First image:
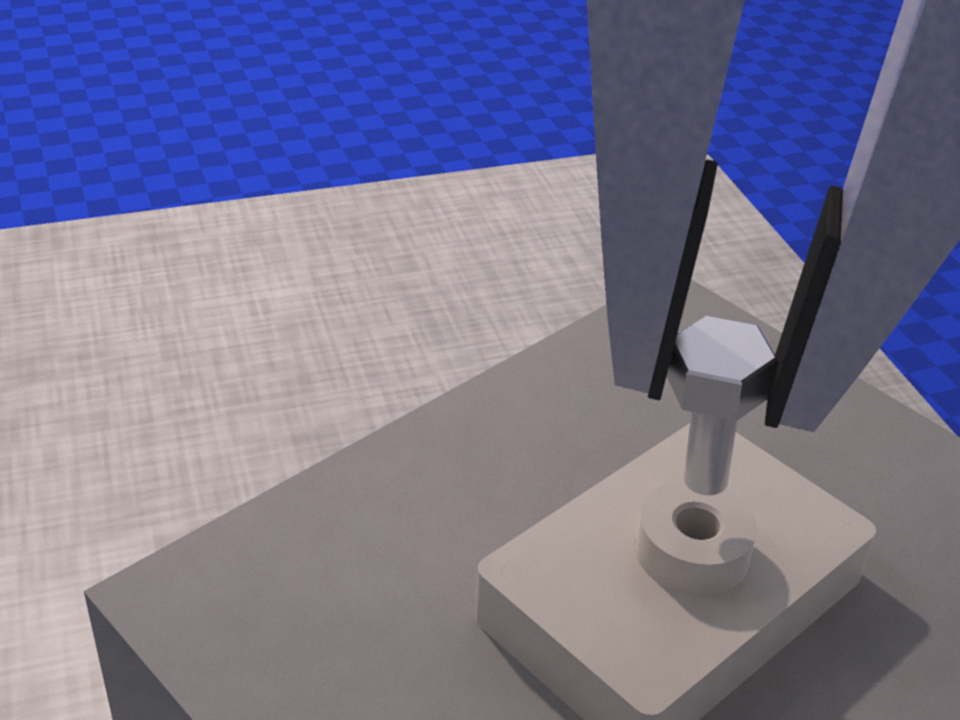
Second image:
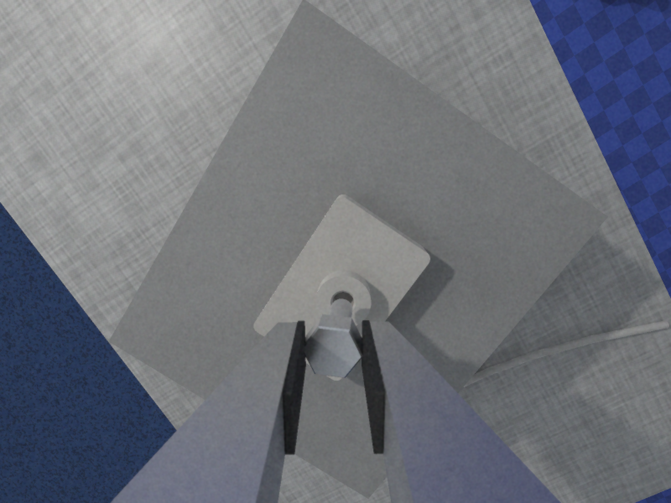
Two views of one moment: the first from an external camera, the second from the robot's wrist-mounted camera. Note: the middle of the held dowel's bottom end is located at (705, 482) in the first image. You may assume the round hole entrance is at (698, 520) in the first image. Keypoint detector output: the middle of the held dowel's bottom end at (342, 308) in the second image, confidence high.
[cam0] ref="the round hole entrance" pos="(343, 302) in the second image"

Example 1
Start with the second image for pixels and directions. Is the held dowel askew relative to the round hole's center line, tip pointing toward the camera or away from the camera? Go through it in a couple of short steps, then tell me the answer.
Tip at (342, 308)
30 mm back along its center line: (332, 348)
If it were straight, that would be at (338, 344)
The difference has a component of 4.7 px away from the camera
At about 3.1 px/mm, that's 4.7 / 3.1 = 1.5 mm
Its rear end leans asin(1.5 / 30) = 3° that way, so its tip points toward the camera
So: Toward
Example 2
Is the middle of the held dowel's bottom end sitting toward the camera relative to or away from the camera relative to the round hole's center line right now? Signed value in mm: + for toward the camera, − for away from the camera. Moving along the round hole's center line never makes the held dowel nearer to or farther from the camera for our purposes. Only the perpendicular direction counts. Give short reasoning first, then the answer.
The second image: tip at (342, 308), round hole at (343, 302)
The first image: tip at (705, 482), round hole at (698, 520)
Let g be the gap along the axis, d the offset away from the second image's camera, and s the offset to the right in the second image
s ≈ -0.2 mm
In the second image it looks 2.1 mm out along the axis: 0.35 g + 0.94 d = 2.1
In the first image it looks 7.1 mm out along the axis: 0.71 g - 0.7 d - 0.04 s = 7.1
Solving: g = 8.9 mm, d = -1.1 mm
So: 1.1
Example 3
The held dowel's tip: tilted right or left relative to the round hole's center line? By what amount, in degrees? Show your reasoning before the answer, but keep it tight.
Tip at (342, 308)
30 mm back along its center line: (332, 348)
If it were straight, that would be at (338, 344)
The difference has a component of 5.1 px left
At about 3.38 px/mm, that's 5.1 / 3.38 = 1.5 mm
Its rear end leans asin(1.5 / 30) = 3° that way, so its tip points right
So: Right, 3°
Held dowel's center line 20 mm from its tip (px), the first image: (716, 402)
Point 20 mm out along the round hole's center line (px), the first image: (715, 442)
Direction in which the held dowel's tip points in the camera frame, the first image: [0.02, 0.76, 0.65]
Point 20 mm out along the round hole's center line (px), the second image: (341, 322)
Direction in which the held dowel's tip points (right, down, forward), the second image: [0.11, -0.26, 0.96]
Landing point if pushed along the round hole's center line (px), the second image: (342, 299)
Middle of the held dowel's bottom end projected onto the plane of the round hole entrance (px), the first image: (698, 516)
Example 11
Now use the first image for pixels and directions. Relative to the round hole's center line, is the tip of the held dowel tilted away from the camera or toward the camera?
Away
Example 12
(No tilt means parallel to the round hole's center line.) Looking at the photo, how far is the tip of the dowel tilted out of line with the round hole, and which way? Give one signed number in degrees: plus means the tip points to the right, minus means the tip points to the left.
3°
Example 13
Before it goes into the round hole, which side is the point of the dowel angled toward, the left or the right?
It's angled toward the right.
